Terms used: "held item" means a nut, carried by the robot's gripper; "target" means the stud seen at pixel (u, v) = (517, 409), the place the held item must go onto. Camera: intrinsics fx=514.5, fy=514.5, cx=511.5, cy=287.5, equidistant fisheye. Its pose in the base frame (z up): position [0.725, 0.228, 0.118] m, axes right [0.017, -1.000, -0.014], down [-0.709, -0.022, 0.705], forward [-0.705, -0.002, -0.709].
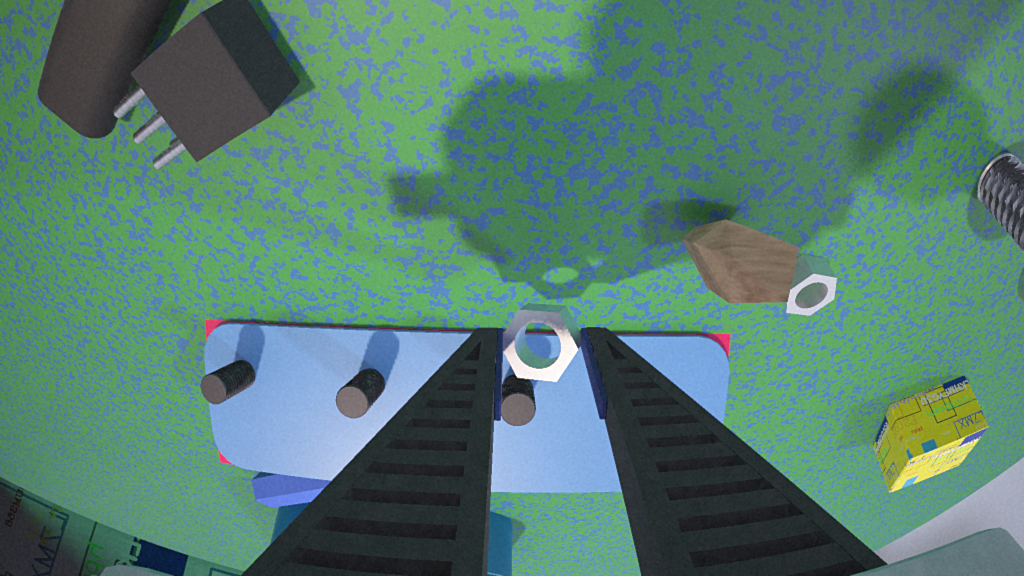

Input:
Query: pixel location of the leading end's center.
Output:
(546, 336)
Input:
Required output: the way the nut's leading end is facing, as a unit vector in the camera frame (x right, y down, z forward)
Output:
[0.30, -0.15, 0.94]
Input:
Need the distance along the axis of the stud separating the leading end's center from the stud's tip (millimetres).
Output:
10 mm
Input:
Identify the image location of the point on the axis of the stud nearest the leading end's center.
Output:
(518, 422)
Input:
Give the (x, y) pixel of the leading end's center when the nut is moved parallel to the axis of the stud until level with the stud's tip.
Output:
(544, 329)
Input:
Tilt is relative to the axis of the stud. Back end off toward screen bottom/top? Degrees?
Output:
Toward screen bottom, 4°
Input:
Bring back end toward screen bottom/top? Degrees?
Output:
Toward screen top, 4°
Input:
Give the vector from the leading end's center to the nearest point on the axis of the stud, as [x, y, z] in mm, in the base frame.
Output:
[-16.8, 6.3, 13.9]
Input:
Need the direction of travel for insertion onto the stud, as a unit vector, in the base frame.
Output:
[-0.64, 0.00, -0.77]
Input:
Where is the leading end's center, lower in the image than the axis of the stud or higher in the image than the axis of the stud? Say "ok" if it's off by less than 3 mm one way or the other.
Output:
Higher
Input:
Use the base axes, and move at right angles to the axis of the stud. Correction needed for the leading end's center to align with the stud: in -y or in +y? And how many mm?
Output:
+y, 6 mm
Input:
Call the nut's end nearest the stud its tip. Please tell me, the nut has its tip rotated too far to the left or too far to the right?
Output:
Too far to the right.
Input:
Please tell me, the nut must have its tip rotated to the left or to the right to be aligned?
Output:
To the left.
